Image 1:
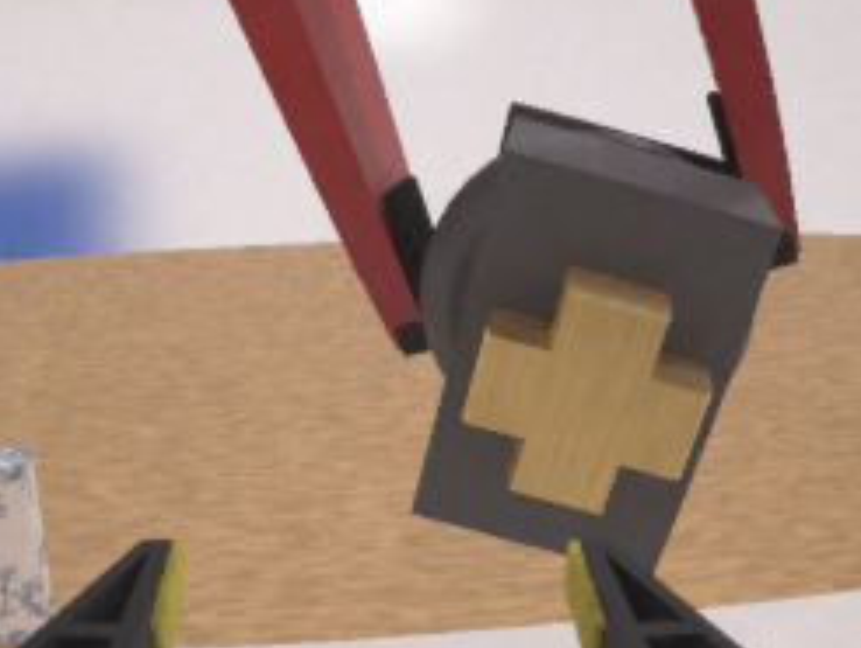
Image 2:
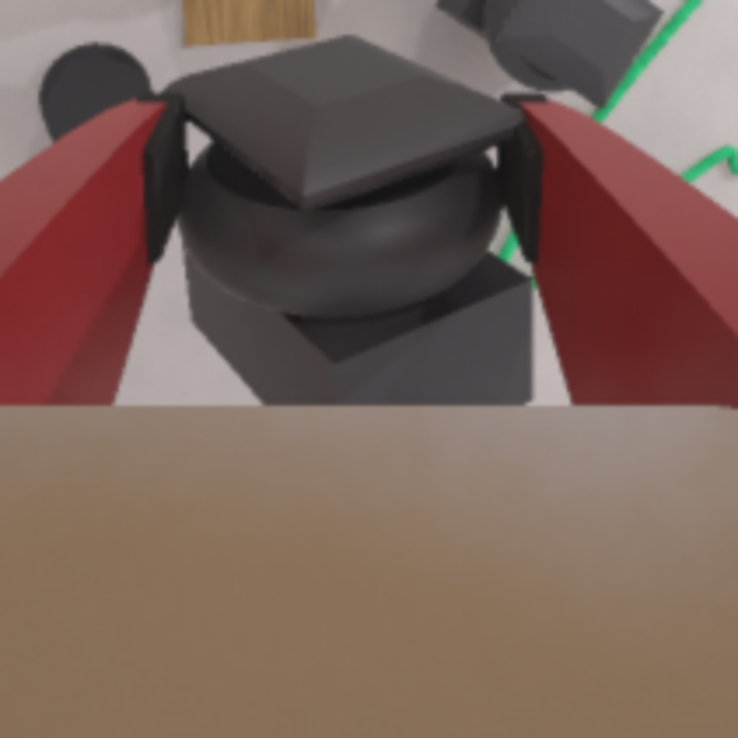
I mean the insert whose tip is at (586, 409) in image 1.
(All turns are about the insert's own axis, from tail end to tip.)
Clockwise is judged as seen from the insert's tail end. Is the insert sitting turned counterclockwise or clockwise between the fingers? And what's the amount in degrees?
counterclockwise, 32 degrees
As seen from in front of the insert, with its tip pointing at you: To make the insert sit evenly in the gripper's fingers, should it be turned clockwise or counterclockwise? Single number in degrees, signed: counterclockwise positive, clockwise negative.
+32
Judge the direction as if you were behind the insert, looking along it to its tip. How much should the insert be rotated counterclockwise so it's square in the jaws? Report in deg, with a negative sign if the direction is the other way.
-32
